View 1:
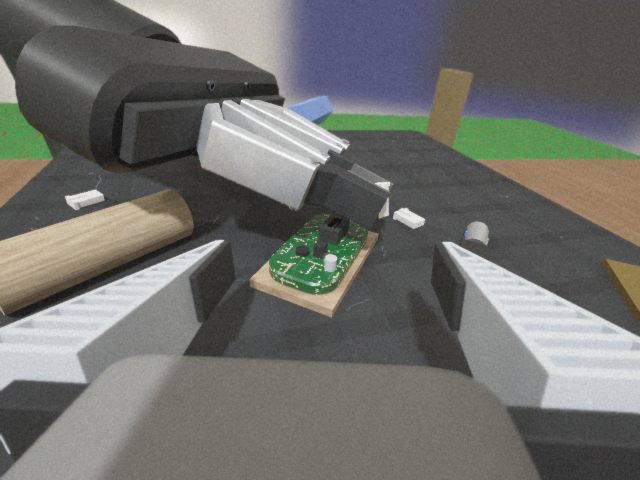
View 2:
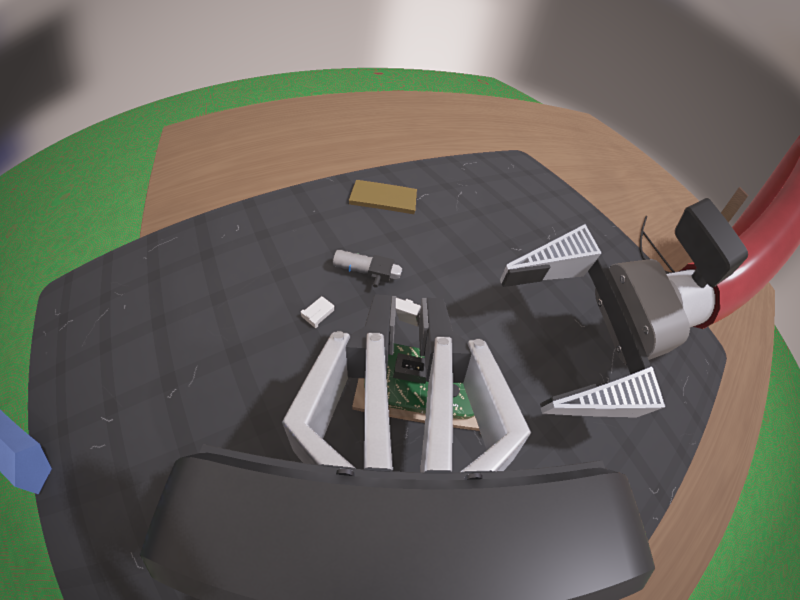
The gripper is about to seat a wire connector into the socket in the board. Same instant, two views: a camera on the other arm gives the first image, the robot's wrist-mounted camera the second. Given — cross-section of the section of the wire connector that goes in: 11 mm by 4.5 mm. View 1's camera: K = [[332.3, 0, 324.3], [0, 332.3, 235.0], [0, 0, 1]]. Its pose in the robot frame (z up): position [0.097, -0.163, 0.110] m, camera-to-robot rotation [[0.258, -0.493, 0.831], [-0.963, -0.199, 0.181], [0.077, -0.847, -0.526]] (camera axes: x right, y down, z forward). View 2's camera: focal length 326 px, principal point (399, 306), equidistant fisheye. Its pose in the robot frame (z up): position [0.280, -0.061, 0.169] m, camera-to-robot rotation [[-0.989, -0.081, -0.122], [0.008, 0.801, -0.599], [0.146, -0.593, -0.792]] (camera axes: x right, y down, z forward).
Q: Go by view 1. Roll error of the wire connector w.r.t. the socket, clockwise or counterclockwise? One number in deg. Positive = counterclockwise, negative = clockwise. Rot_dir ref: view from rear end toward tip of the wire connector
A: -15

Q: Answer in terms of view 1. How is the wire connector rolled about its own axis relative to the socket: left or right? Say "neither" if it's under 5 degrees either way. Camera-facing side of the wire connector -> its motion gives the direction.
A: left

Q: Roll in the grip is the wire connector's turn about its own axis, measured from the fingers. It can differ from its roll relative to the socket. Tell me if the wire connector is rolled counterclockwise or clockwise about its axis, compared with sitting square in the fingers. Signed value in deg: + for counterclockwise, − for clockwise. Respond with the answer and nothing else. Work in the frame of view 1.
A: -20

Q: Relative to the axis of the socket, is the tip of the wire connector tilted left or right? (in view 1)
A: right

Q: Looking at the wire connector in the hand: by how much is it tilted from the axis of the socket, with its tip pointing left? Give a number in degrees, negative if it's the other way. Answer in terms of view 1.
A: -10

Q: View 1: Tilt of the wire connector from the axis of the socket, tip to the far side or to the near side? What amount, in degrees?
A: near side, 18 degrees

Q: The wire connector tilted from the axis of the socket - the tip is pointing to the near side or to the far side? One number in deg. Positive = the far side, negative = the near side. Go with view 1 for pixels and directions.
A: -18

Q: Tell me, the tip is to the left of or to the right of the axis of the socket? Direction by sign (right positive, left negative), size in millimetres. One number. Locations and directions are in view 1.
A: +23.0

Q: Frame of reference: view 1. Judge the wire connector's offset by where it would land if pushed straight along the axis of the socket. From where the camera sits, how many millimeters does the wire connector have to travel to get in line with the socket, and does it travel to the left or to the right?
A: 23.0 mm, to the left

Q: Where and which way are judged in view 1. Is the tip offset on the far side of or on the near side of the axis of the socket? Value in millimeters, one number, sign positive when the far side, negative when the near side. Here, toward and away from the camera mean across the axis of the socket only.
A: -0.3
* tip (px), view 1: (380, 217)
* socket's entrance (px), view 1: (335, 222)
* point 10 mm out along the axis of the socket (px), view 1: (336, 206)
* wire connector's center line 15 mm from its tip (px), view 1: (379, 187)
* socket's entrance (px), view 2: (413, 365)
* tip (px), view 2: (410, 319)
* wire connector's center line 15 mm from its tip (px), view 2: (406, 308)
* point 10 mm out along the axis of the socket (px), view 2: (416, 356)
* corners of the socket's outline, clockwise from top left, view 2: (402, 358), (424, 363), (423, 371), (401, 367)
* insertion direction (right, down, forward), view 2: [-0.15, 0.59, 0.79]
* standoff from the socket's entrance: 7.4 mm
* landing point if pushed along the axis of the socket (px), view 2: (407, 327)
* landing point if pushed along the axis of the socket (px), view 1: (377, 229)

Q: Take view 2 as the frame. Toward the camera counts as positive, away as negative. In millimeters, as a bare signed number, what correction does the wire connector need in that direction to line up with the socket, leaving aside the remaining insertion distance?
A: 21.0

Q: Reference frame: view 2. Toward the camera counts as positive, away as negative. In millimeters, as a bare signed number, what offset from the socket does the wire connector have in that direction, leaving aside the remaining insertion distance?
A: -21.0
